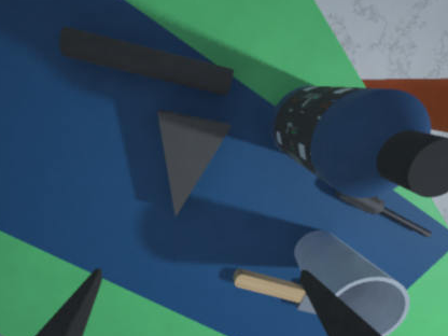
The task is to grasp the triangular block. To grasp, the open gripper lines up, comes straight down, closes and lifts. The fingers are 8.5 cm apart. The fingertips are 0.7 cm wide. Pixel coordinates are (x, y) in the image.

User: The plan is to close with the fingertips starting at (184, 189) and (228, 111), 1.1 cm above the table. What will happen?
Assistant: A finger hits the triangular block on the way in.
